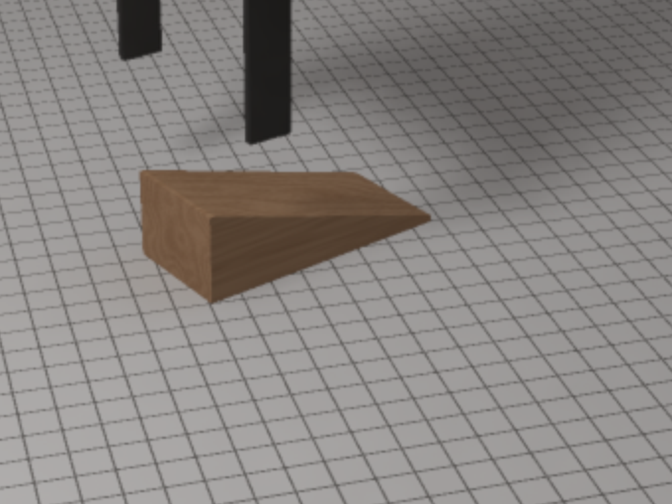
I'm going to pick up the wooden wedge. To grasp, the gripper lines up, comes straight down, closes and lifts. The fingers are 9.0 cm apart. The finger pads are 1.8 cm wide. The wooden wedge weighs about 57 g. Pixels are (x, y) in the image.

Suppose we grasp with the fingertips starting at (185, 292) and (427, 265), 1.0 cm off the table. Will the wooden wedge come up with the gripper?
No
